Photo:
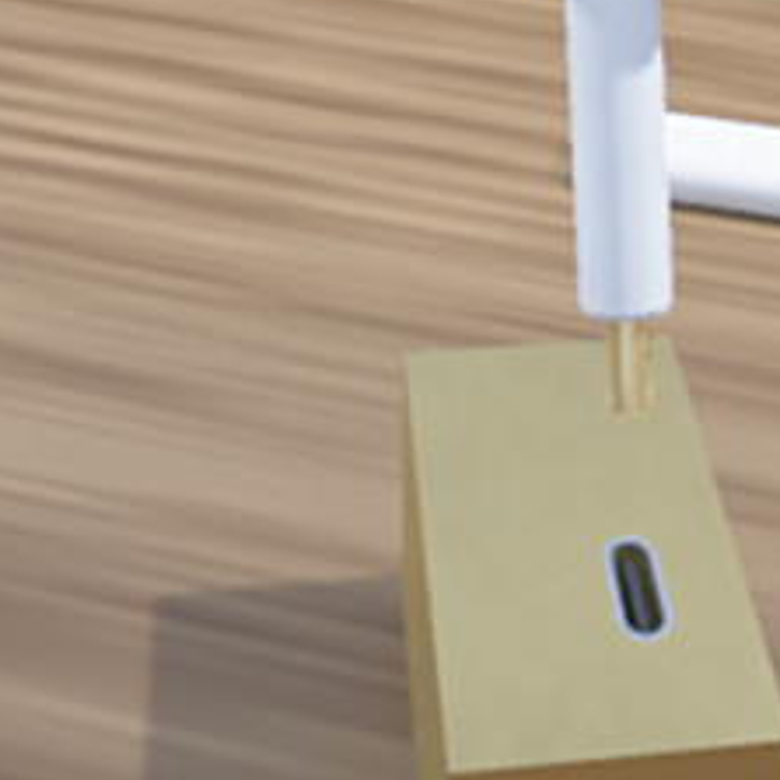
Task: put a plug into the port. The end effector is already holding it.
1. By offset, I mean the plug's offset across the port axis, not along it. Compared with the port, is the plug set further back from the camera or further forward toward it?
Further forward
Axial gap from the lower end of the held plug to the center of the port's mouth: 20.0 mm
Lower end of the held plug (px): (631, 394)
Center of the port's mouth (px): (637, 587)
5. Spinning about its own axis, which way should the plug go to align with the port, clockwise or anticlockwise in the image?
It should go anticlockwise.
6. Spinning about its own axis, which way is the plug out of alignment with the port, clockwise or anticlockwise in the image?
It's out clockwise.
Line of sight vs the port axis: 45.9°
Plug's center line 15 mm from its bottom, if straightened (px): (643, 202)
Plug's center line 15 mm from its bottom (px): (621, 171)
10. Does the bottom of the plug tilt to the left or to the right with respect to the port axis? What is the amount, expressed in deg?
6.1° right
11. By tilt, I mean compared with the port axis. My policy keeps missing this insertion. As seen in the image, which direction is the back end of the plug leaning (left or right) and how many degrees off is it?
Left, 6.1 degrees
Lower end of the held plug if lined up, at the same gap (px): (652, 357)
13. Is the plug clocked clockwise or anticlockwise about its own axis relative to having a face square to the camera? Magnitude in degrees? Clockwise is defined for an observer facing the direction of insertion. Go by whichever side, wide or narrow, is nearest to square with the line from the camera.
1.3° clockwise
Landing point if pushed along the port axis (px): (616, 628)
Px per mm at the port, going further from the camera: 10.6
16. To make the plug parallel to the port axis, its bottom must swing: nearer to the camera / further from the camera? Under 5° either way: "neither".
Further
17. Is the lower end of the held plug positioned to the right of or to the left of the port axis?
Left
